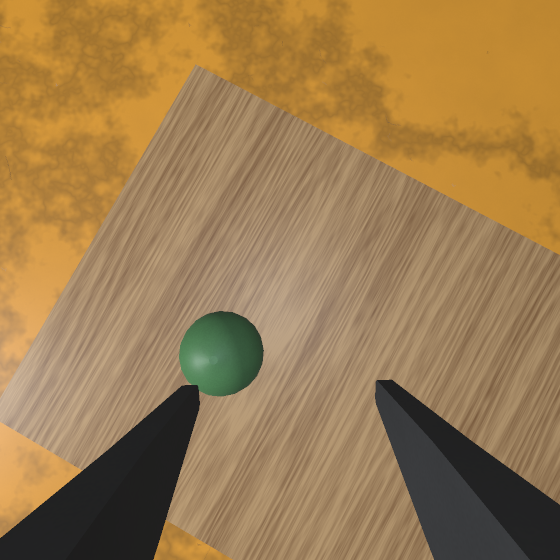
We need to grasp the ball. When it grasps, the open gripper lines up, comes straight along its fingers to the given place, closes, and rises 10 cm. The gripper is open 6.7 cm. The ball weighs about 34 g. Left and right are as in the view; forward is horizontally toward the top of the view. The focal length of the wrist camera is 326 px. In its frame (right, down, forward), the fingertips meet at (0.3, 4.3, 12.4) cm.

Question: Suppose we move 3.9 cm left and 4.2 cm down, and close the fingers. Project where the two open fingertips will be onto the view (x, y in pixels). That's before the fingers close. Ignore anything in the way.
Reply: (144, 371) and (275, 368)

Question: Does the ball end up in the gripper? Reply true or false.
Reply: false

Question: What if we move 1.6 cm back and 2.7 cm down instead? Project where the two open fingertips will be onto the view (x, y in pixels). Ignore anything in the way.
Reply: (213, 413) and (359, 409)

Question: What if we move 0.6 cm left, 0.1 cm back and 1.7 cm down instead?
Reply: (195, 385) and (349, 381)
